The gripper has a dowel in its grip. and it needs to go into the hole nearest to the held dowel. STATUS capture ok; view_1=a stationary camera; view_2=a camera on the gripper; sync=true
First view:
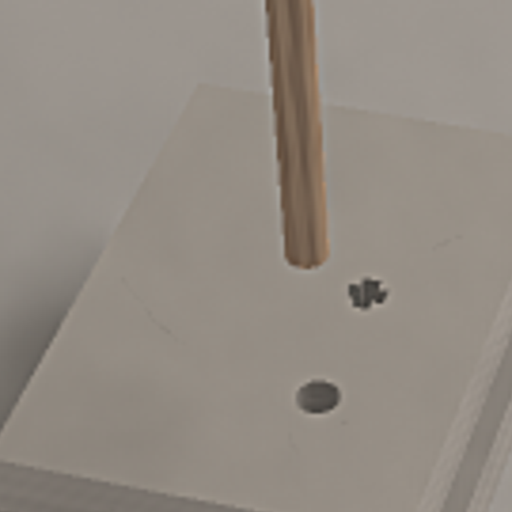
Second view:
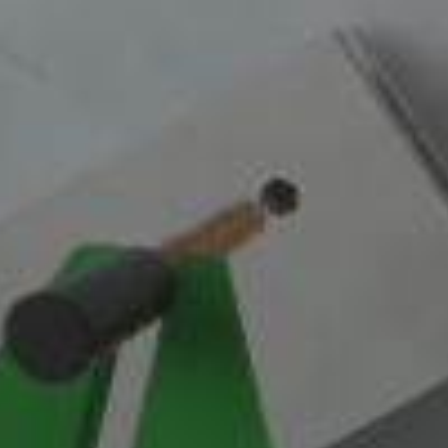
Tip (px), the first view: [307, 256]
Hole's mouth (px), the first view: [318, 397]
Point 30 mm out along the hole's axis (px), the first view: [299, 167]
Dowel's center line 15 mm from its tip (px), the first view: [299, 135]
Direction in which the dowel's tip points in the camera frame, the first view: [0.01, 0.79, 0.61]
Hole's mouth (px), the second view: [279, 197]
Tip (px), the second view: [246, 218]
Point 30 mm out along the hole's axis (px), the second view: [225, 232]
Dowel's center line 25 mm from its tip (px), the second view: [189, 253]
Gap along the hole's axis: 19 mm
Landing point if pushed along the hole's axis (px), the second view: [278, 197]
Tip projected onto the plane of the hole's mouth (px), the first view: [318, 396]
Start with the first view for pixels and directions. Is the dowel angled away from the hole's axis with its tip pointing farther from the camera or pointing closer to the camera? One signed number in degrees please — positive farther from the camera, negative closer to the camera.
-1
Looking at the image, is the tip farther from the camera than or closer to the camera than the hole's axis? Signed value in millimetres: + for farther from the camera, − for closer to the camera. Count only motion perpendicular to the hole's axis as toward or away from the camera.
0
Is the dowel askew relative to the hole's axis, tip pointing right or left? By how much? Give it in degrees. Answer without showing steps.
0°
